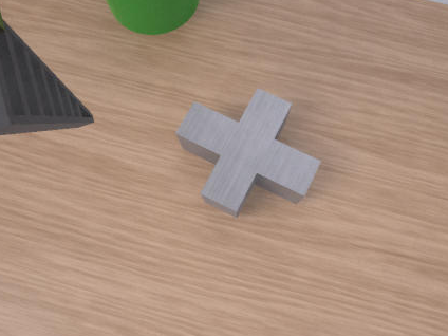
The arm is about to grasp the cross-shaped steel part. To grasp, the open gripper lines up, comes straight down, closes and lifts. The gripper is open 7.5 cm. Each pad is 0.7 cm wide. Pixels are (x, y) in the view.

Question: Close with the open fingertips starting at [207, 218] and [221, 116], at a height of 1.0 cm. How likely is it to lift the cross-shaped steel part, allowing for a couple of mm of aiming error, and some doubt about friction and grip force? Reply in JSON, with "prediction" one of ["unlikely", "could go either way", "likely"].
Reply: {"prediction": "could go either way"}
